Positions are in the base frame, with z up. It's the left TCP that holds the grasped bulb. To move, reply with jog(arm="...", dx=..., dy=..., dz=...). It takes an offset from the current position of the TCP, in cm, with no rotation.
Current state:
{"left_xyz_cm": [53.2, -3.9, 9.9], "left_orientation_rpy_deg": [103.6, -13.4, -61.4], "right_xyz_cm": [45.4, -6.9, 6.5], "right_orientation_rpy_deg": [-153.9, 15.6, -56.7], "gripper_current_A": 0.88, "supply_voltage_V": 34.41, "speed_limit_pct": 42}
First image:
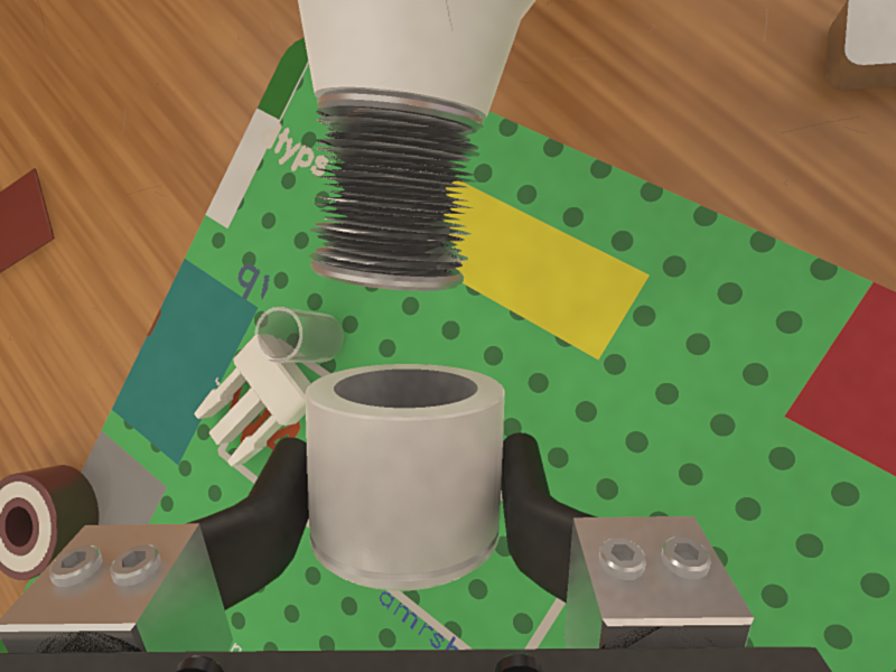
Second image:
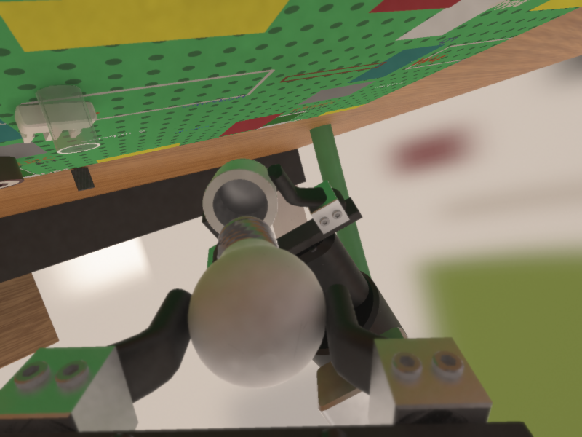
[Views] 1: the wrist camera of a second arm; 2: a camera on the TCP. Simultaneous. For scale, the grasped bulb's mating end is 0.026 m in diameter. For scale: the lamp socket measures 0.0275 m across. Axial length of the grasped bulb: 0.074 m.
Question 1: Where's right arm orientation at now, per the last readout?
[-153.9, 15.6, -56.7]
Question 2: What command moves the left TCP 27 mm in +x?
jog(arm="left", dx=2.7, dy=0.0, dz=0.0)
